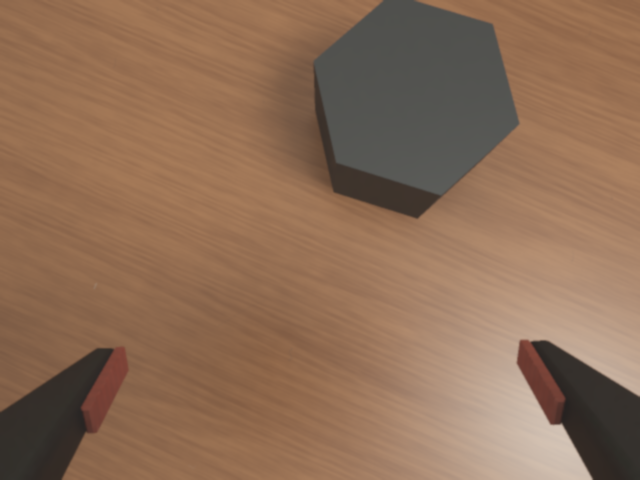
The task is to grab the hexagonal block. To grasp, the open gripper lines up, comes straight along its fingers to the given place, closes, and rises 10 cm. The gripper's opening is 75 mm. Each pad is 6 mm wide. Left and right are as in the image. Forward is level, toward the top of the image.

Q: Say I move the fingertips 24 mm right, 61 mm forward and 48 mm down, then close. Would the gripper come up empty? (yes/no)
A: no
